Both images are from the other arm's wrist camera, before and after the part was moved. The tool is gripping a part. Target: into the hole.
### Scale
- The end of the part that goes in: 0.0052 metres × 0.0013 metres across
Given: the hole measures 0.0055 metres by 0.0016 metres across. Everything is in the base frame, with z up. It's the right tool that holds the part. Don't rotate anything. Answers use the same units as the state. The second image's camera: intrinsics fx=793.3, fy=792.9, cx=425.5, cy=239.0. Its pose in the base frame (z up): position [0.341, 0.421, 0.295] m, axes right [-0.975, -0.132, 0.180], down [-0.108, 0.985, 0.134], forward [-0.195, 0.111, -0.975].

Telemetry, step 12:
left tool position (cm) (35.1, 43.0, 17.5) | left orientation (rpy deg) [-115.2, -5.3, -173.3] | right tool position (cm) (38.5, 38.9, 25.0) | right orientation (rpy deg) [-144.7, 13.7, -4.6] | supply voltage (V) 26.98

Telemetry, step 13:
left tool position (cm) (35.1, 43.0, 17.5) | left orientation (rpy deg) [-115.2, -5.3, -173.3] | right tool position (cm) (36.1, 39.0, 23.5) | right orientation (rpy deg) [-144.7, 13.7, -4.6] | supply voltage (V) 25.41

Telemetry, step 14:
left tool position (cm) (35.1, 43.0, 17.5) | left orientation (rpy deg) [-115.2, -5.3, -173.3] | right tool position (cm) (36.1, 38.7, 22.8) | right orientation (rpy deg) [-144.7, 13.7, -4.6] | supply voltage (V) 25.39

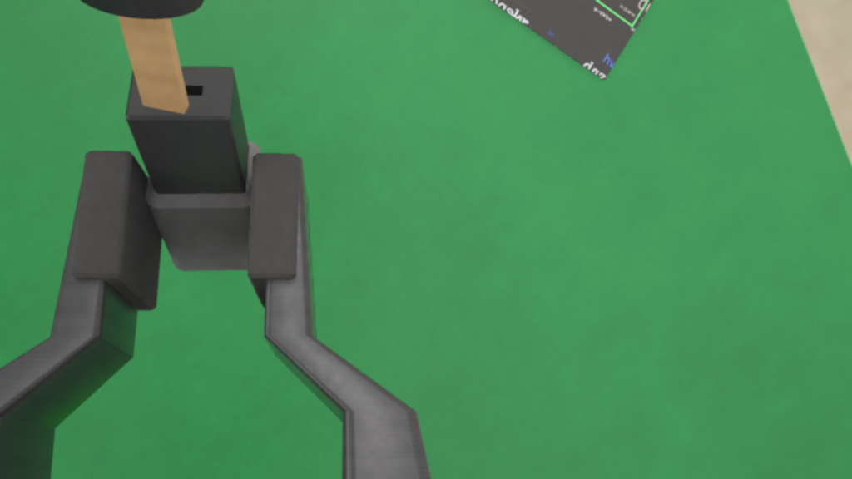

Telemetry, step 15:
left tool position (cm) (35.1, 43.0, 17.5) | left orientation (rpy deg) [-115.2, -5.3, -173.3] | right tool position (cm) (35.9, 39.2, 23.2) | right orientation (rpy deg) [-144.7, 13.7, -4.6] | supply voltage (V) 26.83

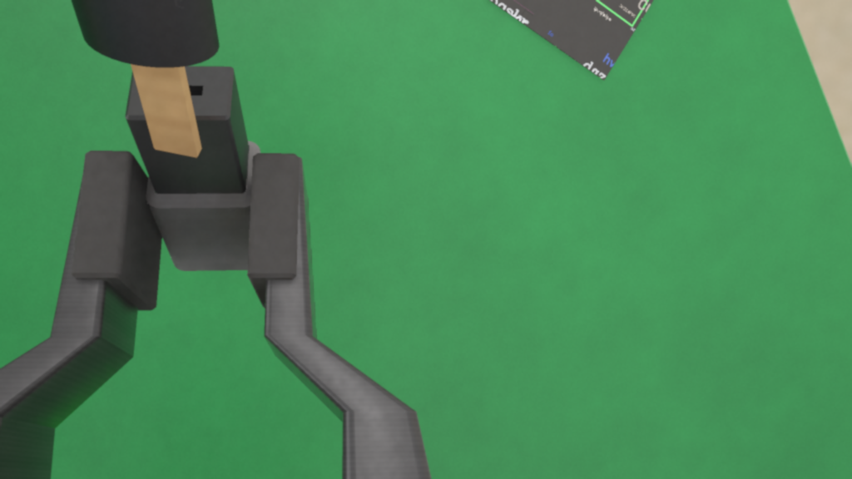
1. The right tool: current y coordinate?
39.2
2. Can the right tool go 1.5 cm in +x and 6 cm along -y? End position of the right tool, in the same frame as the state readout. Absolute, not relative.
(37.4, 33.2, 23.2)
